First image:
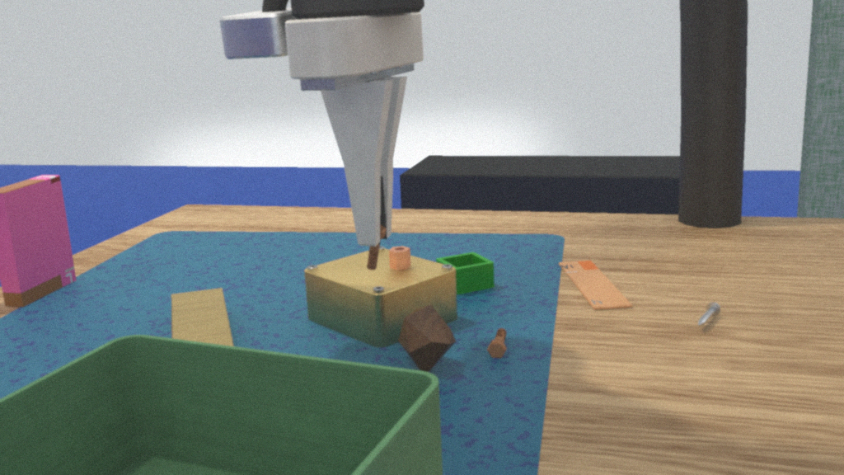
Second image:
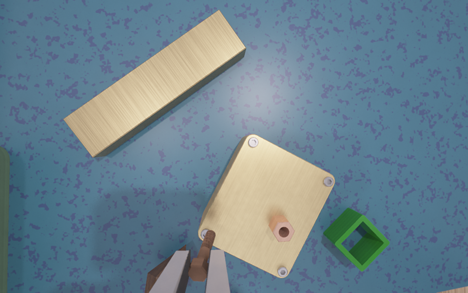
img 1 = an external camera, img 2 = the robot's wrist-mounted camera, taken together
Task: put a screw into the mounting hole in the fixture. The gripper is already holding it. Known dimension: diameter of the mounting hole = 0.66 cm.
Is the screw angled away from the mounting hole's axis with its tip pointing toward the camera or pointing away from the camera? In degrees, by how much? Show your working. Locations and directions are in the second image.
Tip at [211, 233]
20 mm back along its center line: [201, 261]
If it were straight, that would be at [208, 251]
The difference has a component of 8.2 px away from the camera
At about 1.98 px/mm, that's 8.2 / 1.98 = 4.1 mm
Its rear end leans asin(4.1 / 20) = 12° that way, so its tip points toward the camera
Answer: 12° toward
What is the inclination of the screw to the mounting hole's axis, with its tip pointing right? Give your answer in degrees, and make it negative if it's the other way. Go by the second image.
14
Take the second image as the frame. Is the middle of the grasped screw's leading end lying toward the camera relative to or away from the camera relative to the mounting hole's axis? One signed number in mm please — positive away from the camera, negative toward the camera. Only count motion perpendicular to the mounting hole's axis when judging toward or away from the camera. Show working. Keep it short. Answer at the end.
The second image: tip at [211, 233], mounting hole at [283, 232]
The first image: tip at [371, 267], mounting hole at [399, 248]
Let g be the gap along the axis, d the offset away from the second image's camera, and s the offset to the right in the second image
s ≈ -42.2 mm
In the second image it looks -22.0 mm out along the axis: 0.47 g + 0.84 d + 0.28 s = -22.0
In the first image it looks -10.2 mm out along the axis: 0.96 g - 0.03 d + 0.27 s = -10.2
Solving: g = 0.9 mm, d = -12.6 mm
Answer: -12.6
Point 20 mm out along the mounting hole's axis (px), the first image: [397, 218]
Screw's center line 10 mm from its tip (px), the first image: [373, 253]
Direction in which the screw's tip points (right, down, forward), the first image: [-0.14, 0.85, 0.51]
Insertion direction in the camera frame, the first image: [0.05, 0.96, 0.26]
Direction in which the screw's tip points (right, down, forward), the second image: [0.13, -0.29, 0.95]
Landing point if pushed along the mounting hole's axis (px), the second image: [211, 233]
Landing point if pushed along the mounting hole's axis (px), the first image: [371, 269]
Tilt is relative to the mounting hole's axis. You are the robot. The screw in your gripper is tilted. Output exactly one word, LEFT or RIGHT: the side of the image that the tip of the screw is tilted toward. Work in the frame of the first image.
LEFT
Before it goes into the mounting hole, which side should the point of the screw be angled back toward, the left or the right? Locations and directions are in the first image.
It should be angled back toward the right.
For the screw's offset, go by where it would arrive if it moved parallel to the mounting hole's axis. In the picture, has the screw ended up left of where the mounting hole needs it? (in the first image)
Yes
